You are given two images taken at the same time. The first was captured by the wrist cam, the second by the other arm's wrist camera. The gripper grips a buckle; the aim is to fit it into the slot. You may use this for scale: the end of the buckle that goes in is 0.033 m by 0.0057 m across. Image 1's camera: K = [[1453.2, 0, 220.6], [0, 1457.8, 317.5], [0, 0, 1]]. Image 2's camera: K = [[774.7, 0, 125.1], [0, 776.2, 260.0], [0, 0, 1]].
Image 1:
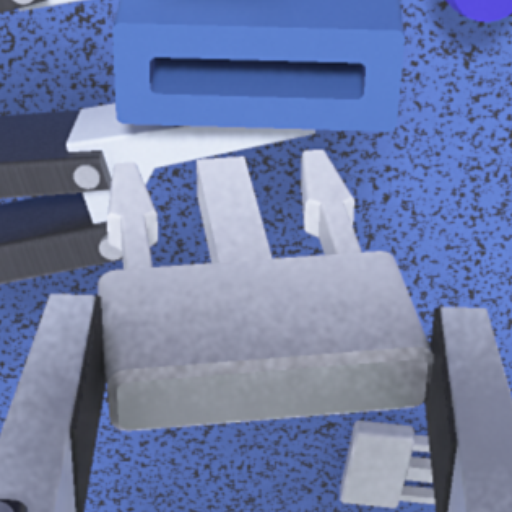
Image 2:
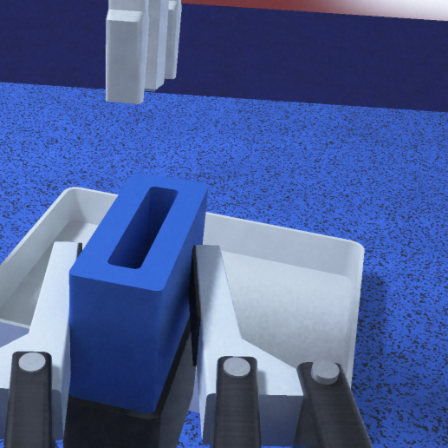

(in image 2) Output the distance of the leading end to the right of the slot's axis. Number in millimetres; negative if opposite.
-2
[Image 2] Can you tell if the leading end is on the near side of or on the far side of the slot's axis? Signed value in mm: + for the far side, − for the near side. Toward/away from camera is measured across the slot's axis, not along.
-4
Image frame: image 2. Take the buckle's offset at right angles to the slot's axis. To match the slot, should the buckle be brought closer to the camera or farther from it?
Farther
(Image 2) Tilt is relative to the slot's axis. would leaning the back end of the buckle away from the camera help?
no
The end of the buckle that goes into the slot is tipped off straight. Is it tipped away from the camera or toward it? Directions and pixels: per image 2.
toward
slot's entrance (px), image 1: (257, 78)
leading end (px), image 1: (220, 174)
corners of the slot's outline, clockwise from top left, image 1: (149, 56), (366, 62), (363, 99), (150, 93)
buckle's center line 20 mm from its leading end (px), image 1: (238, 251)
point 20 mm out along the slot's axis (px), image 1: (253, 143)
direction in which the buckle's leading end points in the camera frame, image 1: [-0.12, -0.57, 0.81]
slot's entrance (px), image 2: (145, 224)
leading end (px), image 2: (143, 87)
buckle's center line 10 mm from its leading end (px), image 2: (146, 28)
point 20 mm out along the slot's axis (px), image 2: (150, 131)
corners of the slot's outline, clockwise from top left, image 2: (151, 185), (179, 190), (139, 270), (105, 263)
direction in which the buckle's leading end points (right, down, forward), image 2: [-0.04, 0.92, 0.38]
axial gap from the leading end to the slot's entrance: 30 mm
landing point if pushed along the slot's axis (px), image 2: (136, 233)
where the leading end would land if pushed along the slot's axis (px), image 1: (228, 73)
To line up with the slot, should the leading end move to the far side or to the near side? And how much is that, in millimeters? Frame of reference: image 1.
0 mm
